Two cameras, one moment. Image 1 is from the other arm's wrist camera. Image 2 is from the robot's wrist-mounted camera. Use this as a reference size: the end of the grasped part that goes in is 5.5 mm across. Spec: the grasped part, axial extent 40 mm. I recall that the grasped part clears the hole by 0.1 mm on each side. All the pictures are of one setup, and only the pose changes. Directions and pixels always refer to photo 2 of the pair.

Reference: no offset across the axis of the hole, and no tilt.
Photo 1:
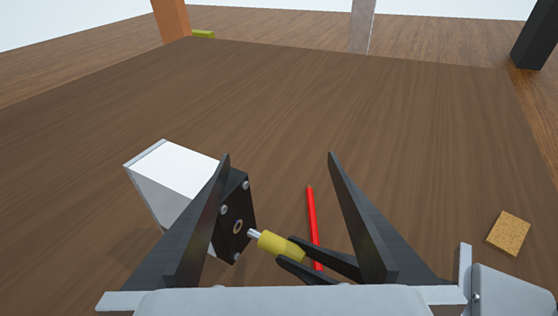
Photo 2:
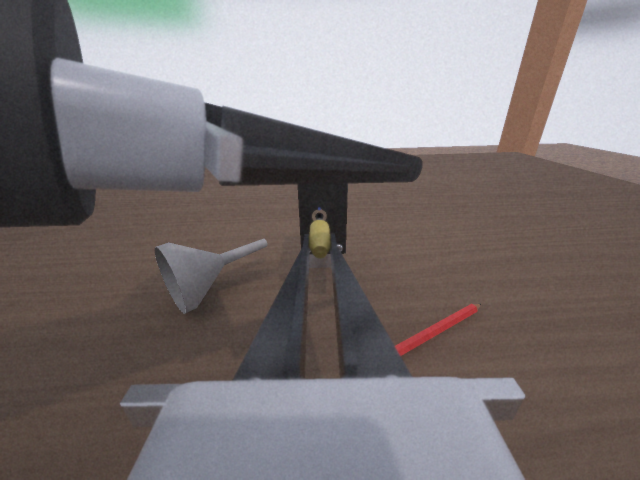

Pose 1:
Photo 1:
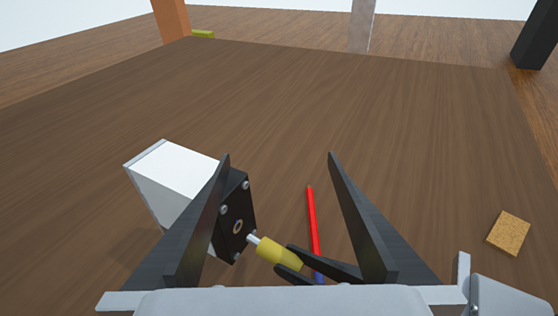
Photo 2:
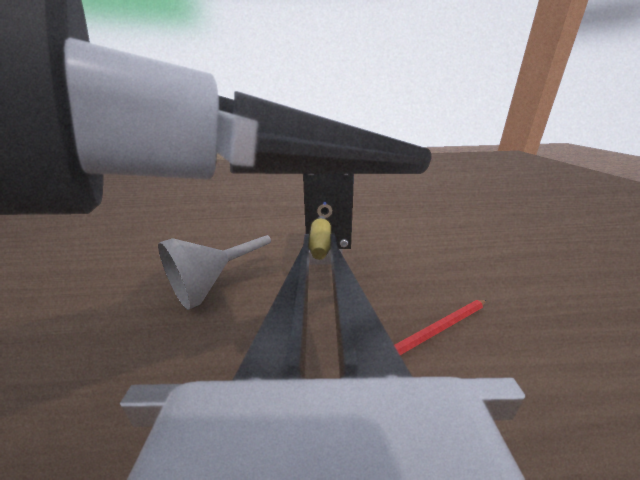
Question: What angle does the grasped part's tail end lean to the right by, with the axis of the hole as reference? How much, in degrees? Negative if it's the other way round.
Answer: -3
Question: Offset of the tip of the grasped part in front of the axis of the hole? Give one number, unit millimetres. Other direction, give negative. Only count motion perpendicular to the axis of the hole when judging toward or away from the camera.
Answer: -1.9
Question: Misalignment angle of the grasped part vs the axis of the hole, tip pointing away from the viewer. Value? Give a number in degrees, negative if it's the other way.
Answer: -4
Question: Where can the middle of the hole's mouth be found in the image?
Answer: [324, 211]
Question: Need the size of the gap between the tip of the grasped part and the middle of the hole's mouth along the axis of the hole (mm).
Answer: 9.5 mm

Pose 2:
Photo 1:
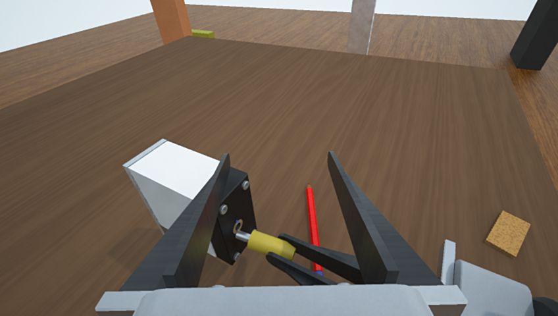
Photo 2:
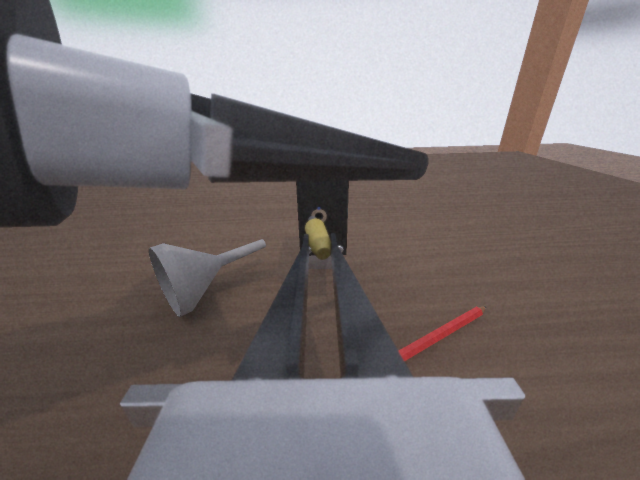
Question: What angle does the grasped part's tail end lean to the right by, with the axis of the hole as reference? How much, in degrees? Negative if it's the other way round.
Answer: 10
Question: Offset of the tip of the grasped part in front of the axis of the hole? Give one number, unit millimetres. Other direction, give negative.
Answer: -1.3
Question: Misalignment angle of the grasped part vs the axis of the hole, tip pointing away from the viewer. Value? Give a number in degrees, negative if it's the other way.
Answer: -4
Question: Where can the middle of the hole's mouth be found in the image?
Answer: [319, 216]
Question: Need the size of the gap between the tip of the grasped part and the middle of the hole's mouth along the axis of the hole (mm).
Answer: 2.0 mm

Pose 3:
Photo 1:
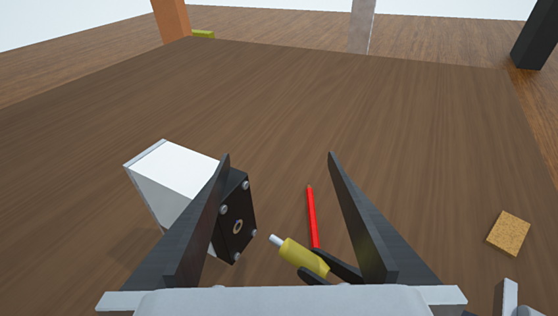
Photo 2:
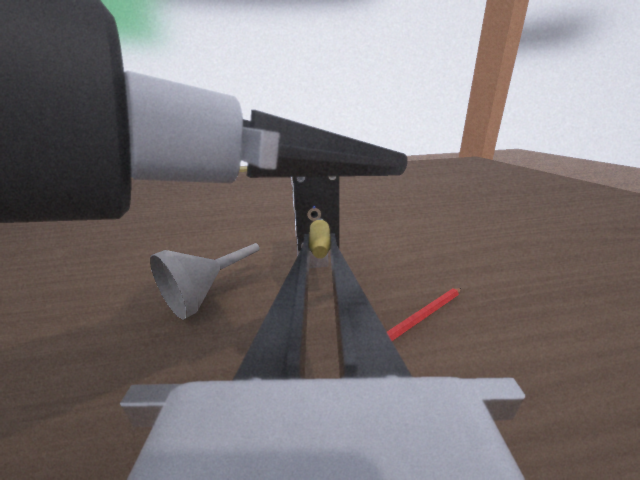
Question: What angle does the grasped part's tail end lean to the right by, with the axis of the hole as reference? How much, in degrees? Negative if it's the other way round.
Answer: -6
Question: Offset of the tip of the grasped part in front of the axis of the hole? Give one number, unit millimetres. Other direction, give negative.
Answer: 3.7
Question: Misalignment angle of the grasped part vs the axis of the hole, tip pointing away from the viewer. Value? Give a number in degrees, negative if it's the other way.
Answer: -1
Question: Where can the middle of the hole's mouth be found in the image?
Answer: [314, 214]
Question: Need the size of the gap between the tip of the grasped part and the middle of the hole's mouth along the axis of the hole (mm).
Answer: 25.2 mm
